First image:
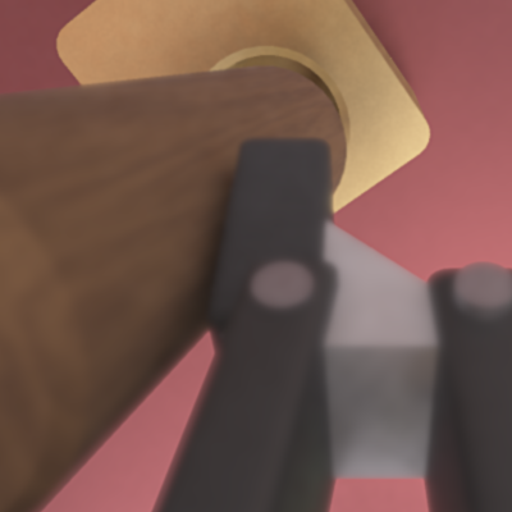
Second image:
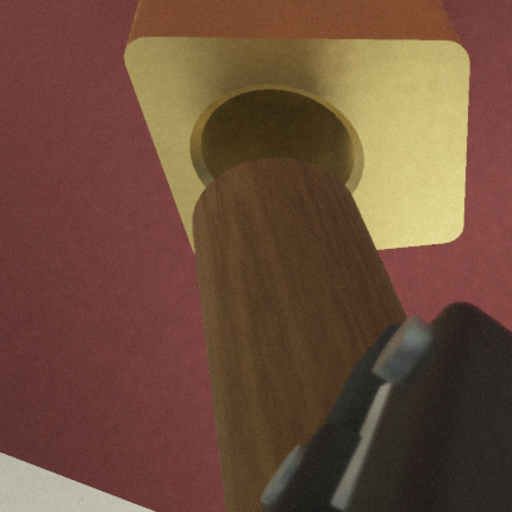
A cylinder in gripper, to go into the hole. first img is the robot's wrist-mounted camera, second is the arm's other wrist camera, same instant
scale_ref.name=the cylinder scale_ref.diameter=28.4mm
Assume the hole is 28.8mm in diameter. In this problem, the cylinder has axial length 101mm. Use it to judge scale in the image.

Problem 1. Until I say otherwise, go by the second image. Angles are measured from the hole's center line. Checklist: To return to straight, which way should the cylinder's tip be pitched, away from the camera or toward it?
The tip should be pitched 5° toward the camera.

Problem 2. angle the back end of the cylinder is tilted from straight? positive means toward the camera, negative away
+5°

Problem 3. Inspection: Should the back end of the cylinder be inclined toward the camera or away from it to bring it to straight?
The back end should be inclined 5° away from the camera.

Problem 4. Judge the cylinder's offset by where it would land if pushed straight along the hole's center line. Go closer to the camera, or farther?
Closer.

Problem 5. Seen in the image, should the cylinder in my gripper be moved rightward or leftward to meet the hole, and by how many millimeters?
Rightward, 1.2 mm

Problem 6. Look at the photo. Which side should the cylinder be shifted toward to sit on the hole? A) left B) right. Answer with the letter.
B

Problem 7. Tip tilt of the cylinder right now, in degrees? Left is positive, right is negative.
+6°

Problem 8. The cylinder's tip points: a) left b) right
a

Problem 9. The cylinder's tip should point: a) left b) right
b
